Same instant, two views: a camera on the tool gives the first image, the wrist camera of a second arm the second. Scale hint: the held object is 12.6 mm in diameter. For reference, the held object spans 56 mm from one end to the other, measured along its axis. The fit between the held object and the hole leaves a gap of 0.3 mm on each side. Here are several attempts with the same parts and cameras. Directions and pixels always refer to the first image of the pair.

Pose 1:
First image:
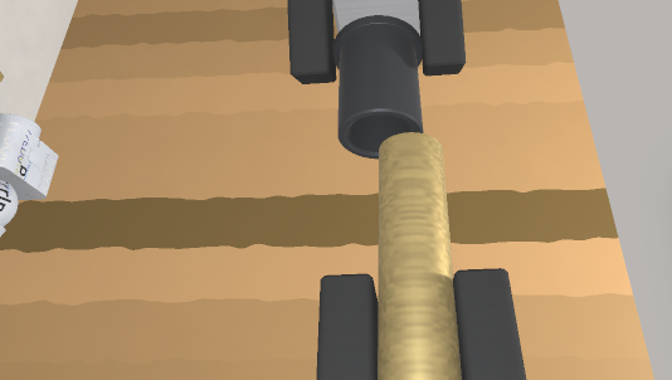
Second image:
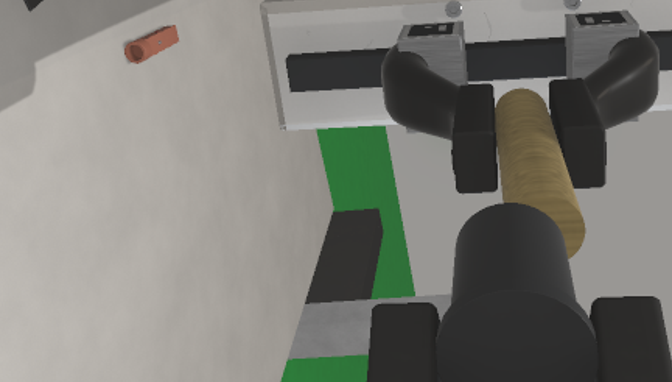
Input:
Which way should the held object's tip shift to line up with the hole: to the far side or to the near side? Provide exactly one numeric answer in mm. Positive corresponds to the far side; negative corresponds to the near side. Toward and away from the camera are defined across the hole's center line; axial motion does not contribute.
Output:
-1.1

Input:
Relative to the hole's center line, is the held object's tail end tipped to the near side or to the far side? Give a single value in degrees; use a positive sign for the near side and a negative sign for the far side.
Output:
1

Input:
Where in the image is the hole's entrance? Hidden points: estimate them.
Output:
[380, 136]

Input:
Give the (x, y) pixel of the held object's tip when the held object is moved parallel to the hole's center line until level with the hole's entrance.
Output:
[409, 138]

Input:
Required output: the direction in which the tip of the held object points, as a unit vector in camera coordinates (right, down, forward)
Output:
[0.03, -0.77, 0.64]

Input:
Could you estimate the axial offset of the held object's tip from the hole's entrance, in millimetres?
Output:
3.2 mm

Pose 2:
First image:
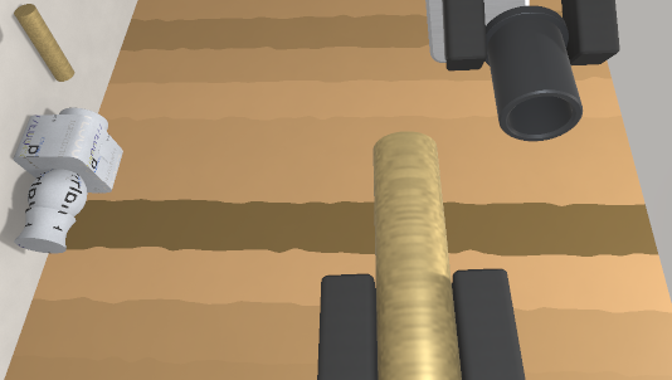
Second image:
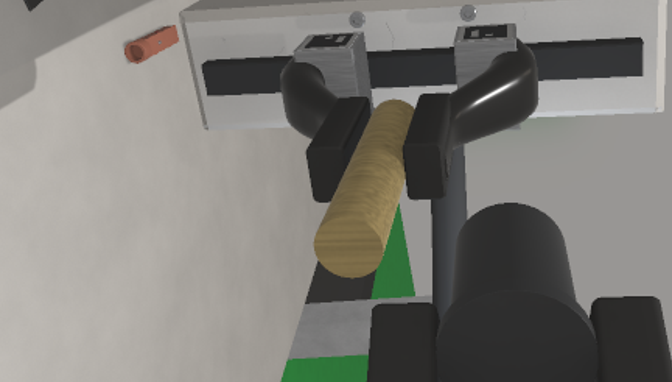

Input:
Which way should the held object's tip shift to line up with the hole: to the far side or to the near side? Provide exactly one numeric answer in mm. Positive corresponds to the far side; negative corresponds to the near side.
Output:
8.9

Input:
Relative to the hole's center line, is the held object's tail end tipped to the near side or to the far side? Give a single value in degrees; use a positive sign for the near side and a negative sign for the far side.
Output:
-2

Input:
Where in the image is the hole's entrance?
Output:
[540, 118]

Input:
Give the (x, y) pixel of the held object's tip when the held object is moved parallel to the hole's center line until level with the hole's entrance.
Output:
[404, 107]

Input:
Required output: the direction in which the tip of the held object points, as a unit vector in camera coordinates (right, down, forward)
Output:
[0.00, -0.78, 0.62]

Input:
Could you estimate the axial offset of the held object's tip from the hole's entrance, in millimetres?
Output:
11.0 mm
